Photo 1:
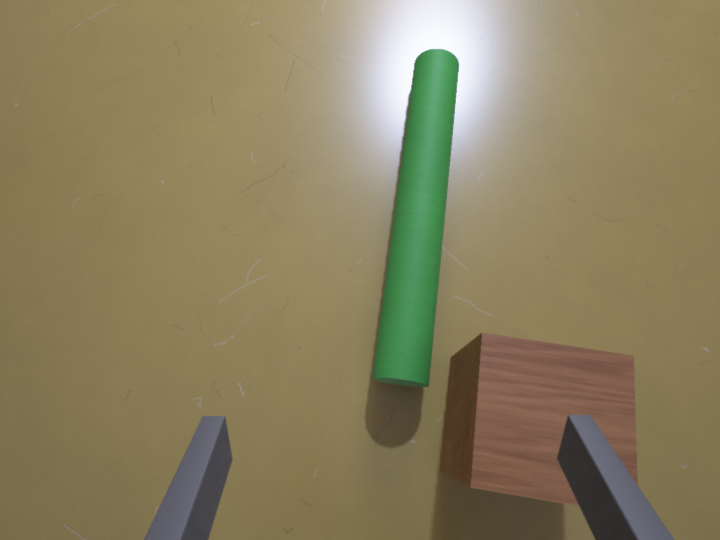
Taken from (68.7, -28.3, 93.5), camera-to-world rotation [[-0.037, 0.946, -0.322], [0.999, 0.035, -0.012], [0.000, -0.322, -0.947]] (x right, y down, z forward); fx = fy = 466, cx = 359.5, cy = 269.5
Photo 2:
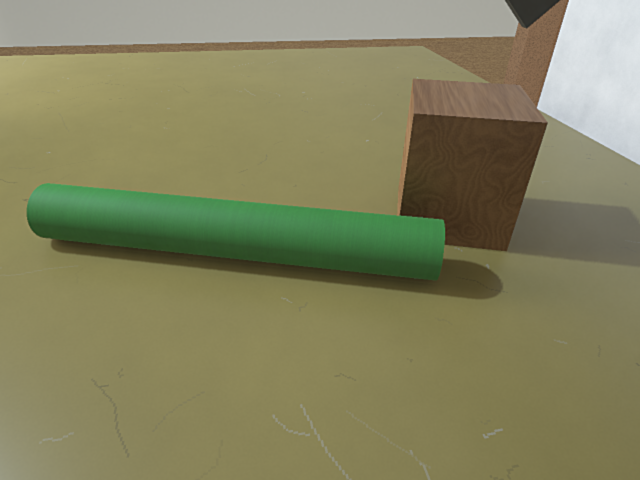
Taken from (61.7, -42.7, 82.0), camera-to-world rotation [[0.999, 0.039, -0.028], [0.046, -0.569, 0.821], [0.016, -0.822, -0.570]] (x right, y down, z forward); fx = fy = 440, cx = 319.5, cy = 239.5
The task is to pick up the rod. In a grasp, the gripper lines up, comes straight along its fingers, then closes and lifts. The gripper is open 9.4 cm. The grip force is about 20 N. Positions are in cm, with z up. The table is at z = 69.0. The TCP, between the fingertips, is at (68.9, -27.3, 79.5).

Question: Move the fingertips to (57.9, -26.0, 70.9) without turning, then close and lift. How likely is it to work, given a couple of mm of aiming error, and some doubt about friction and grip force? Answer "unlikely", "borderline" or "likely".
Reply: likely

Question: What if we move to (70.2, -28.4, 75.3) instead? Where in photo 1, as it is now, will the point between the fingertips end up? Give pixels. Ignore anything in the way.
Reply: (355, 473)

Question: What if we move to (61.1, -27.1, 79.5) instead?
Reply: (403, 192)

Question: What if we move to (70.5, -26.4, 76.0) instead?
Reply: (412, 487)

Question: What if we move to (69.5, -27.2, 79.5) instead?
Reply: (397, 460)

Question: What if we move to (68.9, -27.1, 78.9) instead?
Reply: (400, 438)

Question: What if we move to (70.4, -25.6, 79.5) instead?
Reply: (455, 498)

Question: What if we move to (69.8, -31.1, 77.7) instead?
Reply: (269, 464)
